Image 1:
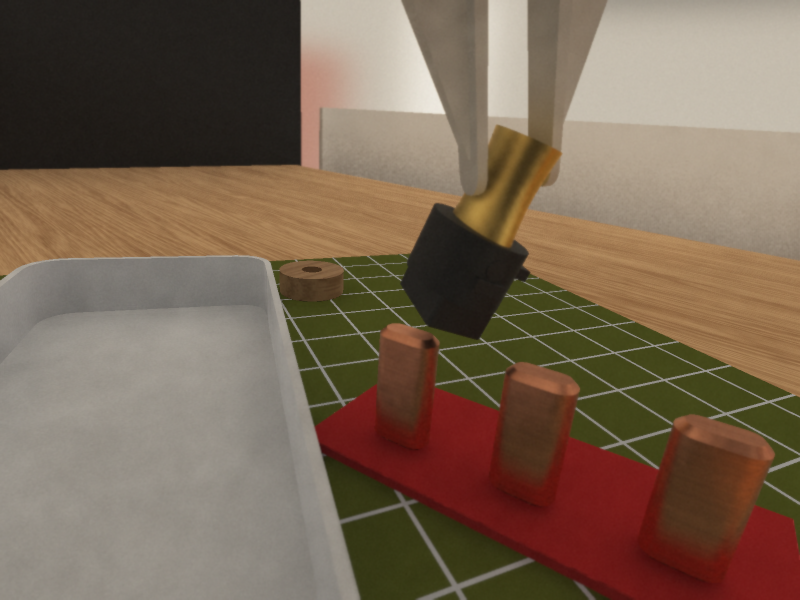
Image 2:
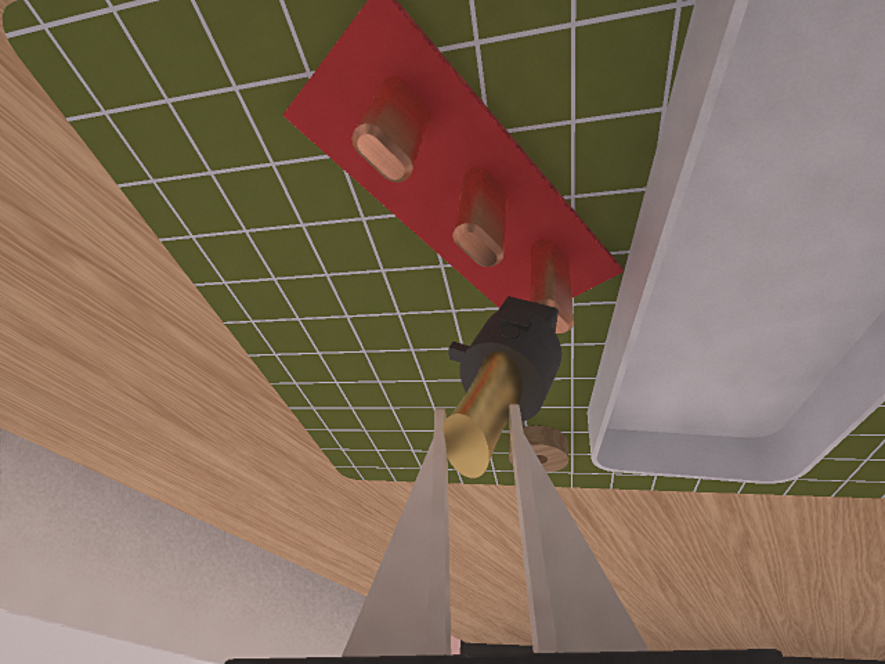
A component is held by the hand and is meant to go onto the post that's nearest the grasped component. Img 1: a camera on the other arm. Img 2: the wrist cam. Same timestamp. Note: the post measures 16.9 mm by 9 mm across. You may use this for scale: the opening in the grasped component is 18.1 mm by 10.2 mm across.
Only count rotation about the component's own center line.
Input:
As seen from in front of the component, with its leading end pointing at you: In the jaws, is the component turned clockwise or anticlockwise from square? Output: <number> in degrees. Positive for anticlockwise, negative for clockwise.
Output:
+3
